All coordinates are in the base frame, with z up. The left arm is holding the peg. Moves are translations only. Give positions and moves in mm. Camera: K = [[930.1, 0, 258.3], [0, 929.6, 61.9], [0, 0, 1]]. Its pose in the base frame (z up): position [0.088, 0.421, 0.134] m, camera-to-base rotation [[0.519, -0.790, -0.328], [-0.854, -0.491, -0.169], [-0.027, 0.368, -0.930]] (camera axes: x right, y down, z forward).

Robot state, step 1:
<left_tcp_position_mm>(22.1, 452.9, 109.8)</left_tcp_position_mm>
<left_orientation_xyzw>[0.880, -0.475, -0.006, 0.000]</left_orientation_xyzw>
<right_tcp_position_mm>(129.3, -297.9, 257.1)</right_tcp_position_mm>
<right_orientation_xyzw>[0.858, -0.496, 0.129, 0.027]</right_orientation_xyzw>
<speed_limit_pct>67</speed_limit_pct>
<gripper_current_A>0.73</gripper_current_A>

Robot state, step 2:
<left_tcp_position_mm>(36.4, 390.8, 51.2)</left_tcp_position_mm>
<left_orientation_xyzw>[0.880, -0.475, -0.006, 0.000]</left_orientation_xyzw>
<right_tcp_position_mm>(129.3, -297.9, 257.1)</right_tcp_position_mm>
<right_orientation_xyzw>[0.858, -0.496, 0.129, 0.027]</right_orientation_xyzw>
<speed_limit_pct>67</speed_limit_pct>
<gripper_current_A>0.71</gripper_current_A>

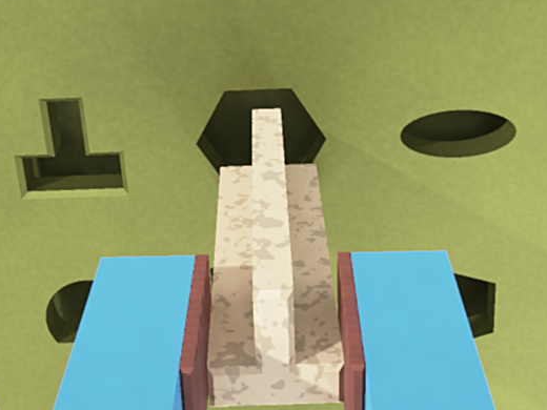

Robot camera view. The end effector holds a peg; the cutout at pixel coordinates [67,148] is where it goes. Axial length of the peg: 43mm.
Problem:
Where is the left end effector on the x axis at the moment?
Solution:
36.4 mm
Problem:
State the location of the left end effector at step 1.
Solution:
(22.1, 452.9, 109.8)
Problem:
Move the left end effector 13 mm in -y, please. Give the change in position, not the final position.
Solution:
(0.0, -13.0, 0.0)
